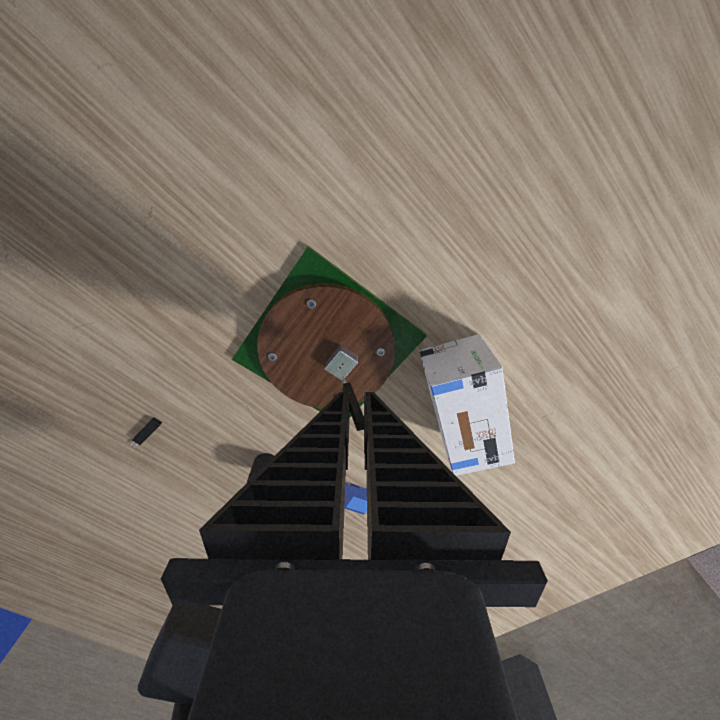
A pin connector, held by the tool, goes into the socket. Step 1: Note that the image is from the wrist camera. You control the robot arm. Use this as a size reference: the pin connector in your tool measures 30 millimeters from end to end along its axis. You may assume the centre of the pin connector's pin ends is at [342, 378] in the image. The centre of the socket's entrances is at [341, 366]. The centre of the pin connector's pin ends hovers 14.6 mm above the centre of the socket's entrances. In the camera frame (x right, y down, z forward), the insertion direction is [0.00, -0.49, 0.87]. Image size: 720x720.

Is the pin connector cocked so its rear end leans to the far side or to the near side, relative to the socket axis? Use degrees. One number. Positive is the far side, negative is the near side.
10.8
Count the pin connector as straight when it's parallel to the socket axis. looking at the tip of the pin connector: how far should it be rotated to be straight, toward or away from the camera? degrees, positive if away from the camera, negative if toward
+10.8°
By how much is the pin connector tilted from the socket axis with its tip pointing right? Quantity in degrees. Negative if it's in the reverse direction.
-18.2
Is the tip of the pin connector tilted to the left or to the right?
The tip is tilted to the left.
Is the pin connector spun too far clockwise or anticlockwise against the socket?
anticlockwise
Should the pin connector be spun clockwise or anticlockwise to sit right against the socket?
clockwise
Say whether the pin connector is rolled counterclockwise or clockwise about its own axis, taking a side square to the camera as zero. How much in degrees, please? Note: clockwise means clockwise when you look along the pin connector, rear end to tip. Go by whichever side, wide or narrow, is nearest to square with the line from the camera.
Can't tell exactly from this view: probably between 21.0 deg clockwise and 22.0 deg counterclockwise. I'd look again from closer, or from another side.
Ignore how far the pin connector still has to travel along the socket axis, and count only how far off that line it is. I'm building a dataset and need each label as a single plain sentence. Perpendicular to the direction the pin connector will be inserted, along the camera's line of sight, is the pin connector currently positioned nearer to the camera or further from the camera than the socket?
It is positioned nearer to the camera.
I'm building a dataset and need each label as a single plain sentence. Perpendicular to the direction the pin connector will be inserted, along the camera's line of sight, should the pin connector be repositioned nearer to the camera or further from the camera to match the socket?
It should be repositioned further from the camera.
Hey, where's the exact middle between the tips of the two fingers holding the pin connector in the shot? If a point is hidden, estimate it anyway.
[356, 406]
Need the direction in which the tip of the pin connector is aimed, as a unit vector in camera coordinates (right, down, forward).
[-0.30, -0.63, 0.72]
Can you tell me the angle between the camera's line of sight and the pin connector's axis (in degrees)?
46.0 deg
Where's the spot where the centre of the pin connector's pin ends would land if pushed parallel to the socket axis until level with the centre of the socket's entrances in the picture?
[344, 363]
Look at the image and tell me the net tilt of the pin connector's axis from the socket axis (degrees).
21.1 deg
